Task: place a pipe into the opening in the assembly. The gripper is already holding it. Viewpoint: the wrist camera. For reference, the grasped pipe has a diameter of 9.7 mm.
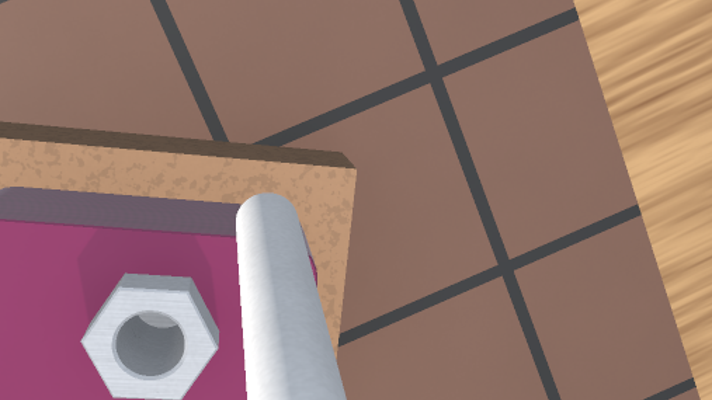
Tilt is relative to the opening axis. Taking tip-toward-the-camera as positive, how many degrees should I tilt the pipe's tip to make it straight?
-7.9 degrees
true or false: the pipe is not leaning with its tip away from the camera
true
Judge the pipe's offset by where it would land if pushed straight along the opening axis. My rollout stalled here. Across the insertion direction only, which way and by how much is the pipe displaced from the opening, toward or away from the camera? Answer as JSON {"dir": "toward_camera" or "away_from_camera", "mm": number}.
{"dir": "toward_camera", "mm": 27}
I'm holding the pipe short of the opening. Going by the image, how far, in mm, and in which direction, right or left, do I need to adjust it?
16 mm, left
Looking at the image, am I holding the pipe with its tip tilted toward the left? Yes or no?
Yes
